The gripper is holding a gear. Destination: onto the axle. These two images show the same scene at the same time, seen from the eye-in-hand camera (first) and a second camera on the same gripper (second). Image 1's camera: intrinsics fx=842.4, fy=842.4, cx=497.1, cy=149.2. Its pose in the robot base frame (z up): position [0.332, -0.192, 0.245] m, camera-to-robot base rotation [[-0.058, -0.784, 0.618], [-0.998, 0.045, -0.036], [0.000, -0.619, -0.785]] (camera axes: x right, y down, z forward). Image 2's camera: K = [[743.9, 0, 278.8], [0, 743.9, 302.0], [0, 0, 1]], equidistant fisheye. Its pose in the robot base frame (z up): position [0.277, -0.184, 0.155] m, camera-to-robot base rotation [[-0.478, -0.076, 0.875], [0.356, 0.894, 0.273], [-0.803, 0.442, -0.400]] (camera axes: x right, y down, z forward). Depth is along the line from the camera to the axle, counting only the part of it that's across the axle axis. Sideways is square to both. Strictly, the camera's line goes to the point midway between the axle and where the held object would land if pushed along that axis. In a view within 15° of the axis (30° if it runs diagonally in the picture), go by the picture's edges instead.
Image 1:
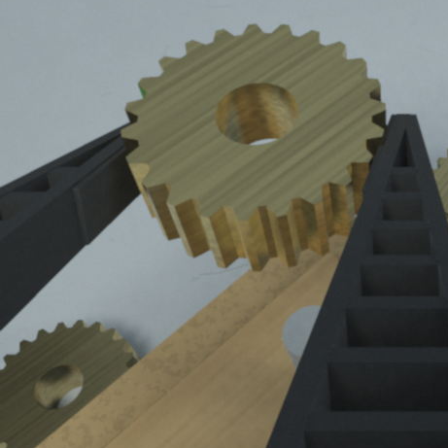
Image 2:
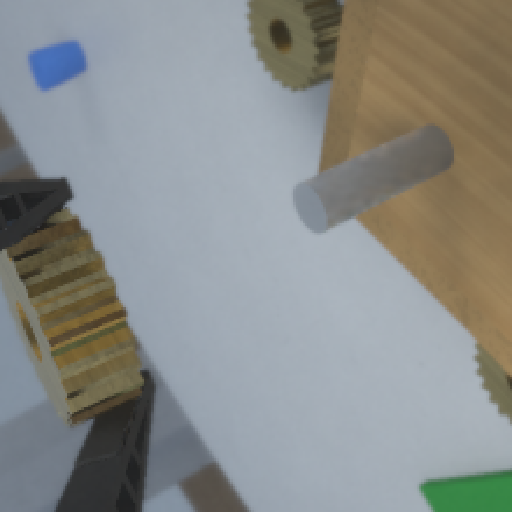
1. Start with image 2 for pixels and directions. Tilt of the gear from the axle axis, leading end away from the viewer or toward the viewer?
away
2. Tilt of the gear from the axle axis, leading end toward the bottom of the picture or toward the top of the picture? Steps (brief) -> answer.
Leading end at (96, 303)
10 mm back along its center line: (52, 322)
If it were straight, that would be at (54, 325)
The difference has a component of 4.1 px toward the top of the picture
At about 4.97 px/mm, that's 4.1 / 4.97 = 0.8 mm
Its tail end leans asin(0.8 / 10) = 5° that way, so its leading end points toward the bottom of the picture
Answer: down
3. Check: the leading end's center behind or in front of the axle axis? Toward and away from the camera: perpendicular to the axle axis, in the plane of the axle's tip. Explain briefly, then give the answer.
Image 2: leading end at (96, 303), axle at (309, 208)
Image 1: leading end at (268, 168), axle at (310, 330)
Let g be the gap along the axis, d the offset away from image 2's camera, and s the offset downward in image 2
s ≈ -2.1 mm
In image 2 it looks 47.2 mm out along the axis: 0.87 g + 0.48 d = 47.2
In image 1 it looks 29.4 mm out along the axis: 0.48 g + 0.86 d + 0.18 s = 29.4
Solving: g = 50.8 mm, d = 6.3 mm
Answer: behind
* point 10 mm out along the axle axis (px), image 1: (302, 309)
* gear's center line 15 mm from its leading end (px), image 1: (257, 113)
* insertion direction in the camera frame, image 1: [0.00, 0.62, 0.79]
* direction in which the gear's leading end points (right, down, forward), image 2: [0.83, -0.36, 0.43]
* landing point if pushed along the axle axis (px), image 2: (292, 206)
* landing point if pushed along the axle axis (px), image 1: (316, 302)
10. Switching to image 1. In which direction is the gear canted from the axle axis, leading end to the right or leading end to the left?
left
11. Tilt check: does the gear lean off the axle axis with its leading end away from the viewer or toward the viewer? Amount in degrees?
away, 2°
